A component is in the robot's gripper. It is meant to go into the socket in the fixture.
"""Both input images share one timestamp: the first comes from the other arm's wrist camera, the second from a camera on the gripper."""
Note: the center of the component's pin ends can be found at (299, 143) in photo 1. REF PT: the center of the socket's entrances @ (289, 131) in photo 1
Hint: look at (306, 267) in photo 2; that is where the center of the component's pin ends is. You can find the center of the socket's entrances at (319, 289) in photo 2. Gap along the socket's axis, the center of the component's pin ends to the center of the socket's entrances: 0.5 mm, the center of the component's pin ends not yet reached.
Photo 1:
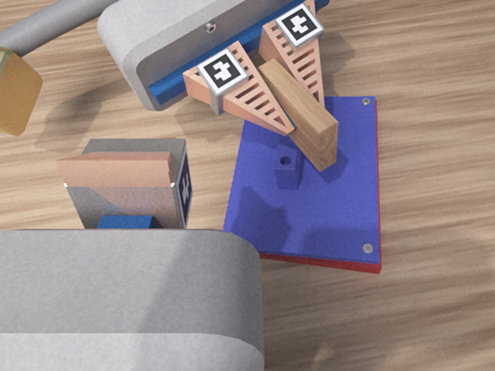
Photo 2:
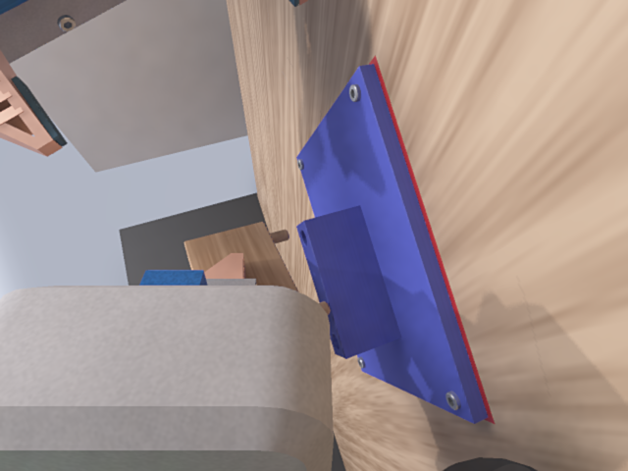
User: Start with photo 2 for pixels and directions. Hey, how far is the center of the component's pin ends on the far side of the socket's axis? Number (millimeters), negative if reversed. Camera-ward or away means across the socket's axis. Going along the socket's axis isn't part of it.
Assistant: +6
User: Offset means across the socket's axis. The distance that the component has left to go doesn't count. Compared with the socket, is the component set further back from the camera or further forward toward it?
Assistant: Further back
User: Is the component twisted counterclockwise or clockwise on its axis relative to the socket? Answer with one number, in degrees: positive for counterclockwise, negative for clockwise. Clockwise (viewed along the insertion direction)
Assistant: +38
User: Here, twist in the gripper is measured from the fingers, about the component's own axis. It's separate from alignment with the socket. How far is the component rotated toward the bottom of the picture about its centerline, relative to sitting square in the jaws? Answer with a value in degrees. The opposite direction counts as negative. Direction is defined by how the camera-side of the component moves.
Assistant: +4
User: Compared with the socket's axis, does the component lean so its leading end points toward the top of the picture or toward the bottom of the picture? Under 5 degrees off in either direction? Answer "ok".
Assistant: ok
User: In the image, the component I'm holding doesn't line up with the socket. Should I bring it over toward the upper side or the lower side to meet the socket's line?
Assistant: lower
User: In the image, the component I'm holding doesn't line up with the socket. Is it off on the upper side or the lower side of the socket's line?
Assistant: upper
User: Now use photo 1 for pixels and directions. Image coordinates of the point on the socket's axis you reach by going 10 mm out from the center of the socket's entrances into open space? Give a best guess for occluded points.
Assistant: (287, 119)
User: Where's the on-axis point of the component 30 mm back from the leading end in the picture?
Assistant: (295, 104)
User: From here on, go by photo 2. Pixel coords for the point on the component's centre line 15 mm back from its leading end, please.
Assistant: (266, 280)
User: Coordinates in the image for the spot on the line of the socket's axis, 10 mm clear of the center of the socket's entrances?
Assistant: (292, 298)
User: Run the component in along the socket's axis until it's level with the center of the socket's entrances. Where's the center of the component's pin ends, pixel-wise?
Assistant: (307, 267)
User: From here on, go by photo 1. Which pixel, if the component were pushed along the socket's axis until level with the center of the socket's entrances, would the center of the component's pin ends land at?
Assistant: (299, 144)
